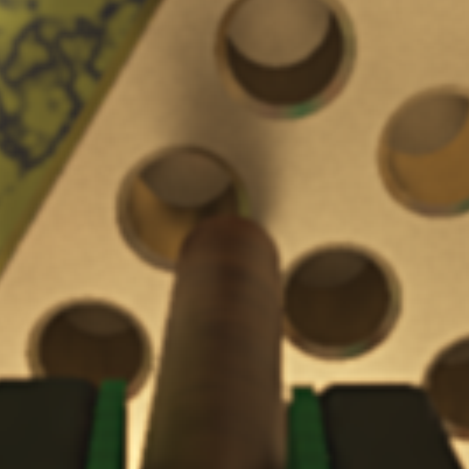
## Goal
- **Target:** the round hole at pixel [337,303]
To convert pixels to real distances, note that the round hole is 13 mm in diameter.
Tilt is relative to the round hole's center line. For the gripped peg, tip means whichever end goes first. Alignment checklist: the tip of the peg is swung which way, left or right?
right

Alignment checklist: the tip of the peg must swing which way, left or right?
left

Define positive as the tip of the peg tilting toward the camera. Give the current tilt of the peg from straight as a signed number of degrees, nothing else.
-2.1

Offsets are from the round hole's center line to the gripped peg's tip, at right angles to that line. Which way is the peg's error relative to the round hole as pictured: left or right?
Left

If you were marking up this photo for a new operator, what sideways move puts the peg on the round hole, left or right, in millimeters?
Right, 11.8 mm

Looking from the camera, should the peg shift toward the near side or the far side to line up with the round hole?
Far side
